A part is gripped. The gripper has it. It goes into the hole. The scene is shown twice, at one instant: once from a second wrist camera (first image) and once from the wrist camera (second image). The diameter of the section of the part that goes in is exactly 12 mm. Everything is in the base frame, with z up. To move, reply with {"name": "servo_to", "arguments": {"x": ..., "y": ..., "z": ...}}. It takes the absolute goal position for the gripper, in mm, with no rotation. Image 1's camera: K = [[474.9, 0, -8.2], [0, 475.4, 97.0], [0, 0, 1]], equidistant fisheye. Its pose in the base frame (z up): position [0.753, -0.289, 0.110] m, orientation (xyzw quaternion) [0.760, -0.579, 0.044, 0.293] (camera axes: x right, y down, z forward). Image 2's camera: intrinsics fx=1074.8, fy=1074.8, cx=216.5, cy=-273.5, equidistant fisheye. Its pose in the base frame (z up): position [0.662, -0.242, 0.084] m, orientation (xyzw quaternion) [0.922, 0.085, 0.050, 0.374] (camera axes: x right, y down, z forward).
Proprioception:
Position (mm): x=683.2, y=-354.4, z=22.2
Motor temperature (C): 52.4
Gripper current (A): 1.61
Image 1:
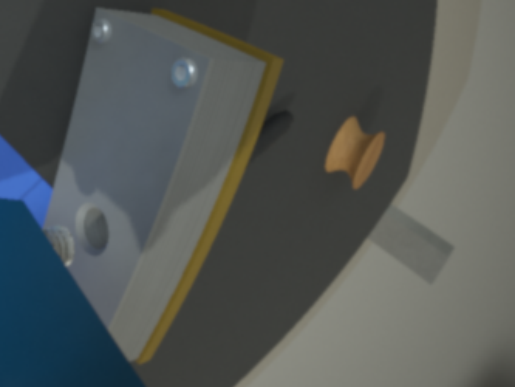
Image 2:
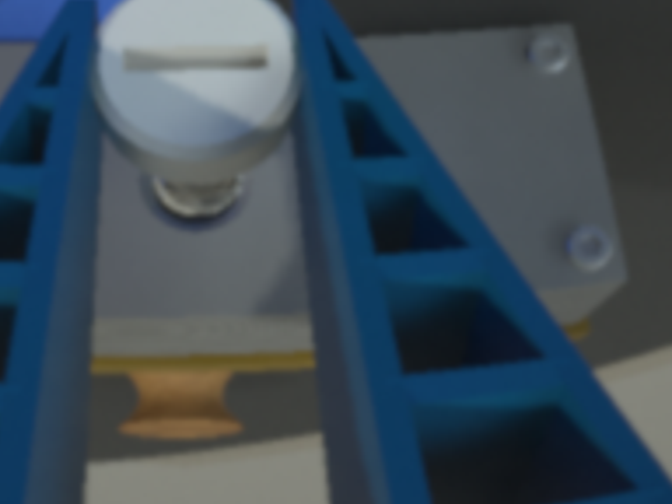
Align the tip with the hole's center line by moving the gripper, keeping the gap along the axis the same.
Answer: {"name": "servo_to", "arguments": {"x": 682.9, "y": -354.5, "z": 17.6}}
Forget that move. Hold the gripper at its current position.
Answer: {"name": "servo_to", "arguments": {"x": 683.2, "y": -354.4, "z": 22.2}}
